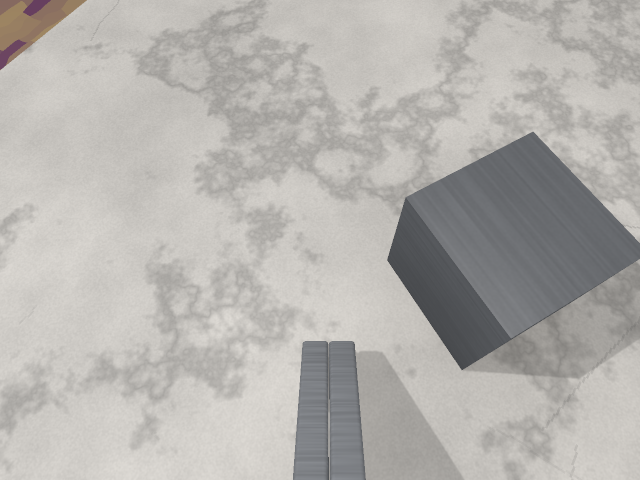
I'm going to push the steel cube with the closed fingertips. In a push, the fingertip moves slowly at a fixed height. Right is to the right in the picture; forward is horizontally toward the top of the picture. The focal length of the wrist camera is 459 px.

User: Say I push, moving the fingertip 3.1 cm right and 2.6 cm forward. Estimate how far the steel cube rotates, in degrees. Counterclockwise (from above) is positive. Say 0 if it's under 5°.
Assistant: -15

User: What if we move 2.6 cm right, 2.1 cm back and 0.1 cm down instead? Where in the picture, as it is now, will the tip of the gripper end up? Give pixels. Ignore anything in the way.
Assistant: (425, 432)

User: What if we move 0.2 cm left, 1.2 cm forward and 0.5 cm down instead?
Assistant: (322, 320)

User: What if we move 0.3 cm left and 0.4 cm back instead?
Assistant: (318, 370)

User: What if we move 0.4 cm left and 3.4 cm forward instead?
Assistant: (316, 249)

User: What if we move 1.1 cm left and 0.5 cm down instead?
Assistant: (292, 359)
